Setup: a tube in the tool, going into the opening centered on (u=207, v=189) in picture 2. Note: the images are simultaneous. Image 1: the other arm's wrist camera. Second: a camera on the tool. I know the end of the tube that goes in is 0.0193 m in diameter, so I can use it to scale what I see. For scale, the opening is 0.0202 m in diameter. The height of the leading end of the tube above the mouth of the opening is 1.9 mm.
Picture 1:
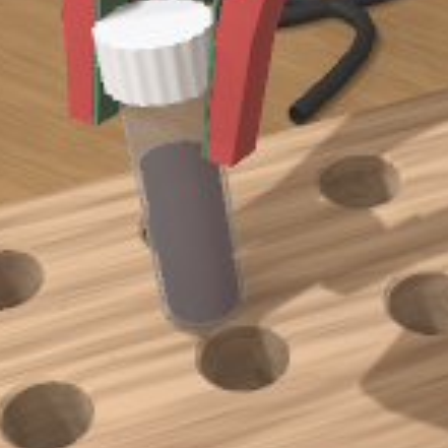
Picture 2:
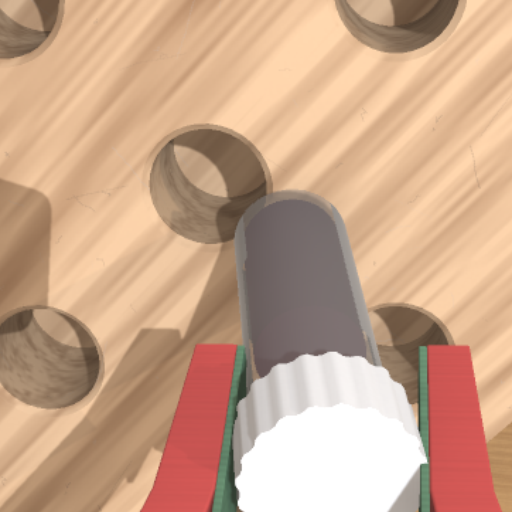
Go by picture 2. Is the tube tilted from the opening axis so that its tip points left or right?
left

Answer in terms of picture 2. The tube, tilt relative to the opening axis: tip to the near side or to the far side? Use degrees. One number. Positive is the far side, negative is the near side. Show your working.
Tip at [290, 238]
50 mm back along its center line: [319, 406]
If it were straight, that would be at [269, 359]
The difference has a component of 34.5 px to the far side
At about 6.75 px/mm, that's 34.5 / 6.75 = 5.1 mm
Its tail end leans asin(5.1 / 50) = 6° that way, so its tip points to the near side
Final answer: -6

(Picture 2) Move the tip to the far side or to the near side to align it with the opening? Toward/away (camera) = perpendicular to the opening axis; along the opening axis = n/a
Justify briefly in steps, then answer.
Picture 2: tip at [290, 238], opening at [207, 189]
Picture 1: tip at [205, 306], opening at [244, 354]
Let g be the gap along the axis, d the offset away from picture 2's camera, and s the offset to the right in picture 2
s ≈ 15.9 mm
In picture 2 it looks 1.9 mm out along the axis: 0.3 g + 0.94 d - 0.12 s = 1.9
In picture 1 it looks 11.8 mm out along the axis: 0.69 g + 0.47 d + 0.56 s = 11.8
Solving: g = 1.8 mm, d = 3.5 mm
Final answer: near side
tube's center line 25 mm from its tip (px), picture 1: [187, 209]
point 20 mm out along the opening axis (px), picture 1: [236, 289]
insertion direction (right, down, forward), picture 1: [0.02, 0.58, 0.81]
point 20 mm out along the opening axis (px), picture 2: [191, 226]
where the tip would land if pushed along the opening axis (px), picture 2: [290, 235]
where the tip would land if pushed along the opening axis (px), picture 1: [206, 312]

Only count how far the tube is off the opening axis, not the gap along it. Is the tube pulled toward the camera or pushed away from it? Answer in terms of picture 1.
pushed

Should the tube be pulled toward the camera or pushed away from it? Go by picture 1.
pulled
